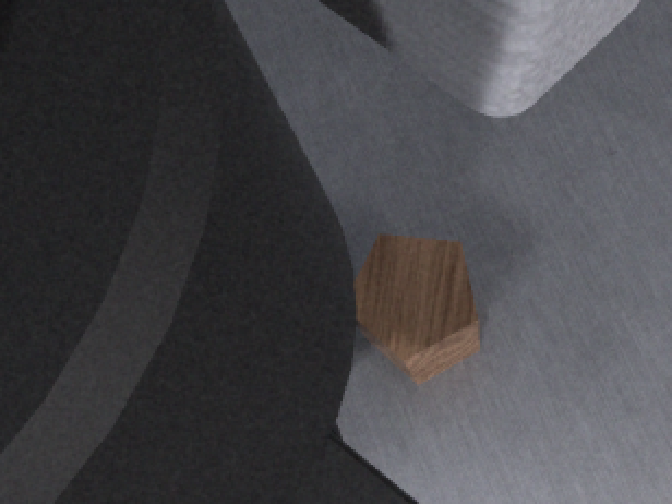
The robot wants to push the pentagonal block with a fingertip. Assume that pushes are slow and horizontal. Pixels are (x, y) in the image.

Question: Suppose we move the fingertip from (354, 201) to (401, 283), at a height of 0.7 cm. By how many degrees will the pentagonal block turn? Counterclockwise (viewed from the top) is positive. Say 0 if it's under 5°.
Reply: 0
